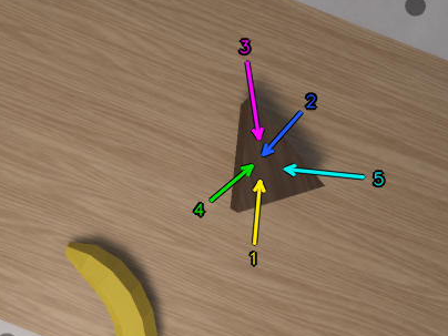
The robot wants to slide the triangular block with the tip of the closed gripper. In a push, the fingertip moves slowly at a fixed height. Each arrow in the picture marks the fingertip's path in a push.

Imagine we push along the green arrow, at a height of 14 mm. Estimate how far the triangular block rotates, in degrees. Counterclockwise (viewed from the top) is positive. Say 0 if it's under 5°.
0
